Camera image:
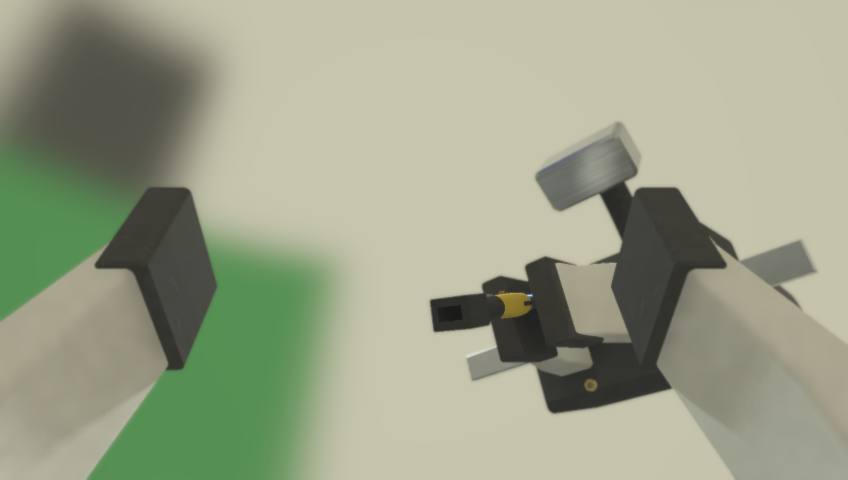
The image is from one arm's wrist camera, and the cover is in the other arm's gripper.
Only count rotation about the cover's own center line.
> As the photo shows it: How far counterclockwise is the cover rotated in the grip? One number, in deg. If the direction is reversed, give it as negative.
-13.1
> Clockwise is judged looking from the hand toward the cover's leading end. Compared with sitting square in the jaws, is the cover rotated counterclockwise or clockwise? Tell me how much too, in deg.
Counterclockwise, 13.1°
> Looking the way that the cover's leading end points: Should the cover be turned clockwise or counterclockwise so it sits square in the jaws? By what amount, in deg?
Clockwise, 13.1°
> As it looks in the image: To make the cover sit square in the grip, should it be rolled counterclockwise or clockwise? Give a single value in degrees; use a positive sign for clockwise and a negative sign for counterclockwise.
-13.1
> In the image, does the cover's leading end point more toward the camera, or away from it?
Toward
